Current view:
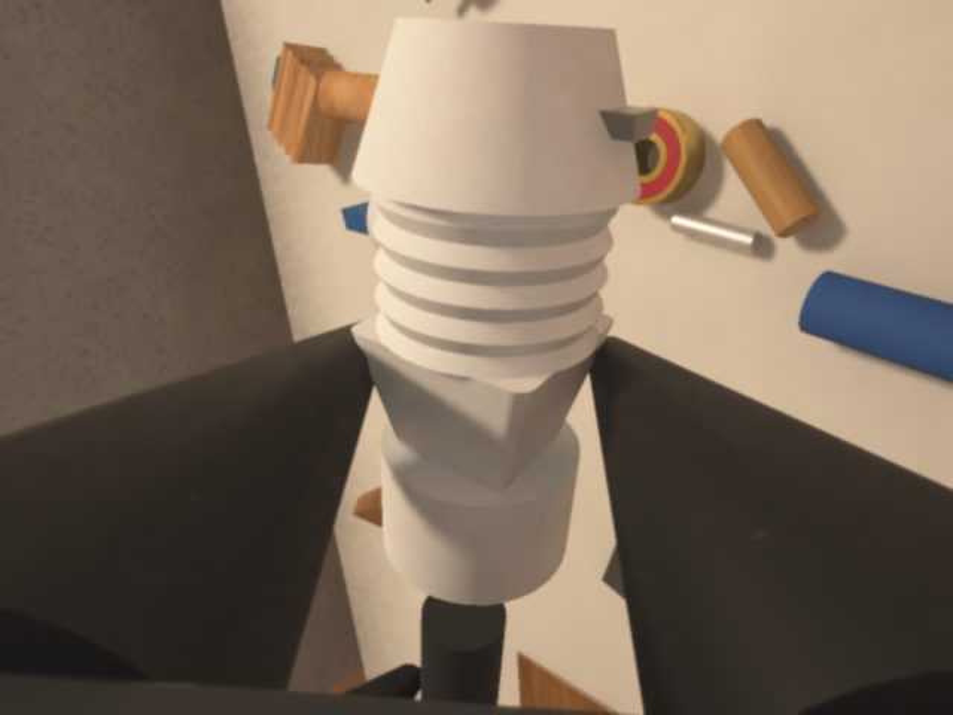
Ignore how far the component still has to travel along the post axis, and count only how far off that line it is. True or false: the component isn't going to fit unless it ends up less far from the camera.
False
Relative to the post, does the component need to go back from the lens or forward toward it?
Back from the lens, 1.6 mm.
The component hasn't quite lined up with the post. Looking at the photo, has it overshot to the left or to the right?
It has overshot to the right.
